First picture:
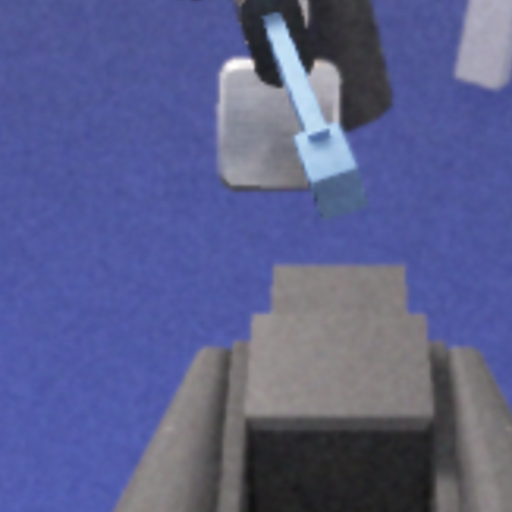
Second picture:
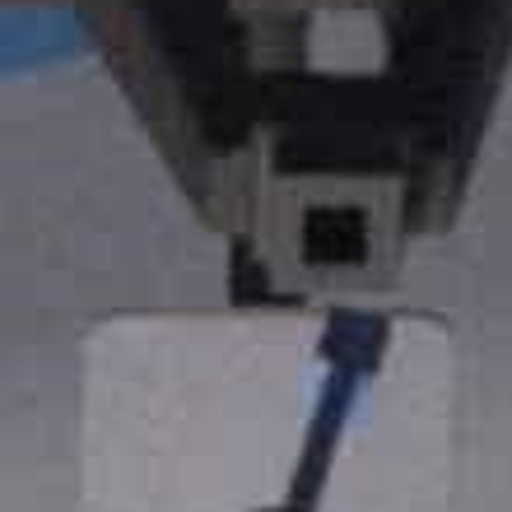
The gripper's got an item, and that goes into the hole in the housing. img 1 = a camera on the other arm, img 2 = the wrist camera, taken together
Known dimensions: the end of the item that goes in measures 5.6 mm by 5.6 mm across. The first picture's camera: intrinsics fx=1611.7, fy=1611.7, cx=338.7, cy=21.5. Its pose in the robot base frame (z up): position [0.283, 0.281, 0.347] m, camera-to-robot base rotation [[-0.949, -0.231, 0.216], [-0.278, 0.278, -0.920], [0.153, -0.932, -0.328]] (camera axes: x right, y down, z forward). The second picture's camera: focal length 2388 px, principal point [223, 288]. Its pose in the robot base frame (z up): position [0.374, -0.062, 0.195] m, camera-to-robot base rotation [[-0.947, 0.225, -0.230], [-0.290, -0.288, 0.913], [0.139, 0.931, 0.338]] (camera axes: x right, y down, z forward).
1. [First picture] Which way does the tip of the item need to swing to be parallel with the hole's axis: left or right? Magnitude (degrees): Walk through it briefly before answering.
Tip at [339, 194]
50 mm back along its center line: [268, 14]
If it were straight, that would be at [339, 1]
The difference has a component of 71.3 px left
At about 7.13 px/mm, that's 71.3 / 7.13 = 10.0 mm
Its back end leans asin(10.0 / 50) = 12° that way, so its tip points right
So: left, 12°

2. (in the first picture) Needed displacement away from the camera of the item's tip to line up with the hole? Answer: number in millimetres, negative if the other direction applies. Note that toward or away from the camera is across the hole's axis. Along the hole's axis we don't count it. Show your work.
Tip at [339, 194], hole at [339, 318]
Gap along the axis ≈ 27.5 mm
Pushed straight in, it lands at [340, 348]
Its miss has a component of 29.7 px farther from the camera
Scale that way ≈ 8.34 px/mm
Offset = 29.7 / 8.34 = 3.6 mm
So: -3.6

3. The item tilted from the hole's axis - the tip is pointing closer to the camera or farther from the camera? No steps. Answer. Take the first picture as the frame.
closer

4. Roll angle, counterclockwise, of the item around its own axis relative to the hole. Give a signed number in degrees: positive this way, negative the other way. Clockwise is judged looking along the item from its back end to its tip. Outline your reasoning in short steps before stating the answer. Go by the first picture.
Across its tip, its midline runs from [316, 202] to [363, 187]
Matched to the hole, that would run from [315, 197] to [364, 191]
So it's rolled about 14° clockwise
So: -14
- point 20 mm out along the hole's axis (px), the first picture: [339, 204]
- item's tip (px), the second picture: [354, 338]
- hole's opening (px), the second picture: [335, 235]
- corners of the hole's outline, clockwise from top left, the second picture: [303, 205], [369, 206], [366, 265], [301, 264]
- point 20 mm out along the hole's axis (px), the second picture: [347, 333]
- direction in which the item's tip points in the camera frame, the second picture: [0.19, -0.42, 0.89]
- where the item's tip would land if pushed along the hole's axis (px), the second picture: [337, 202]
